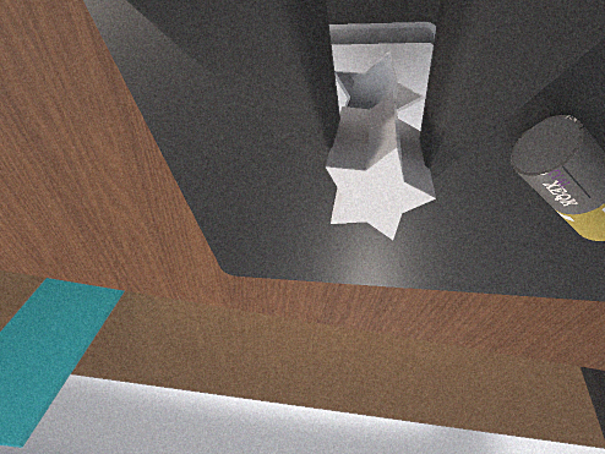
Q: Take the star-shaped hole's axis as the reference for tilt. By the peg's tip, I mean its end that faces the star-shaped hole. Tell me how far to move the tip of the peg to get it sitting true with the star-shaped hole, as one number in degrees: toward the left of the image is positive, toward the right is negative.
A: -2°
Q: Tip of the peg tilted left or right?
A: Left
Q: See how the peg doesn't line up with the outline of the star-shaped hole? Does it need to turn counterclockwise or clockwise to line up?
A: counterclockwise
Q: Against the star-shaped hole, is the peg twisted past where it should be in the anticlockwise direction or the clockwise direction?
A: clockwise
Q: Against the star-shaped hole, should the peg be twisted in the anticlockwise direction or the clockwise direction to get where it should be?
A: anticlockwise
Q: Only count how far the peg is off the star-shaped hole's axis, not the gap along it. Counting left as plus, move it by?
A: 2.6 mm
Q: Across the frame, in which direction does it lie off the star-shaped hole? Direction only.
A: right
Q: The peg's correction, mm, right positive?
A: -2.6 mm
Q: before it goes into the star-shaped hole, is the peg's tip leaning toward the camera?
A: no
